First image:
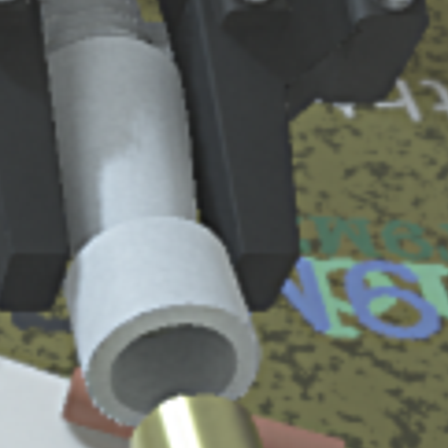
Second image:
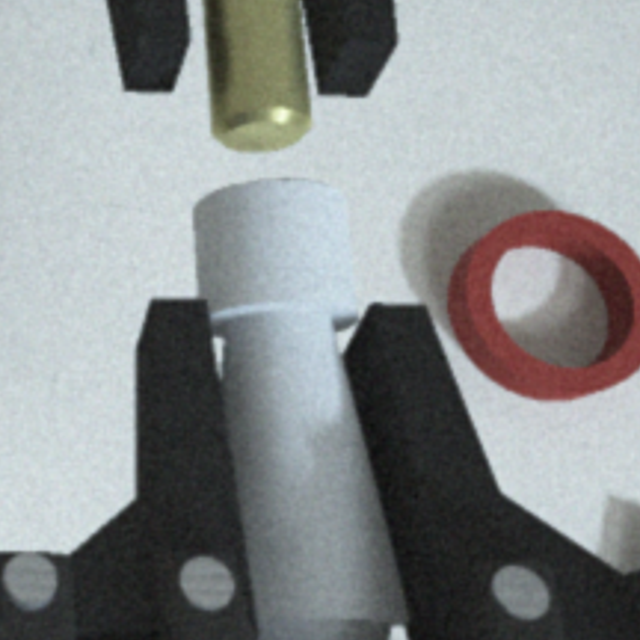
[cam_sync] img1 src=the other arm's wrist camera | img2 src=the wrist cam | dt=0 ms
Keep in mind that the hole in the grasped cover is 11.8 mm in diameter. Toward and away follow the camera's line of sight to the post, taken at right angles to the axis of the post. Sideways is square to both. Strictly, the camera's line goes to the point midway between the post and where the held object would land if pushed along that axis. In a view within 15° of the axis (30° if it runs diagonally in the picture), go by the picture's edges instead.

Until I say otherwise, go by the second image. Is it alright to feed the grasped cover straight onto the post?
Yes. It's lined up and straight, so push it straight on.
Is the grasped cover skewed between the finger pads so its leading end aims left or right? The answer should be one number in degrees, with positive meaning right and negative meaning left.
0
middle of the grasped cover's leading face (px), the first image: (173, 371)
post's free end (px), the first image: (190, 430)
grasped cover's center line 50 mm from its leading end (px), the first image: (88, 82)
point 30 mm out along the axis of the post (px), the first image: (130, 227)
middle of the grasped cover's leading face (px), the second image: (267, 204)
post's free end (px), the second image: (262, 138)
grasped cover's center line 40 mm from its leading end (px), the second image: (299, 585)
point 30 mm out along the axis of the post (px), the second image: (284, 404)
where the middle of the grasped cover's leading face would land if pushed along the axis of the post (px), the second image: (262, 138)
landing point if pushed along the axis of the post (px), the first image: (190, 430)
